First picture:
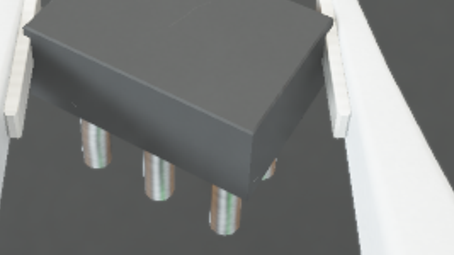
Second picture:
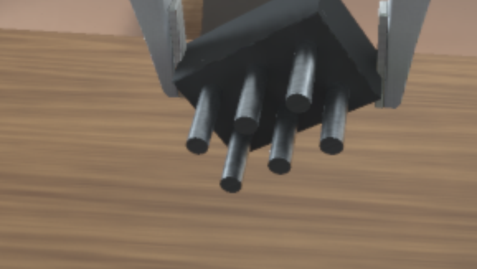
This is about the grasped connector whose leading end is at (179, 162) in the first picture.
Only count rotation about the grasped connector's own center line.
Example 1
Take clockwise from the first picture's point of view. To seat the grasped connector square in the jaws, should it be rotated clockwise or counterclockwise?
Counterclockwise
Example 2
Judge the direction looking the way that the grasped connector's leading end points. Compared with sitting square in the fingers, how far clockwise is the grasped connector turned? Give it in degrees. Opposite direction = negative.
31.4
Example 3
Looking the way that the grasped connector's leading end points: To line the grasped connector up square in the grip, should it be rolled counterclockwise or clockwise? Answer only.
Counterclockwise
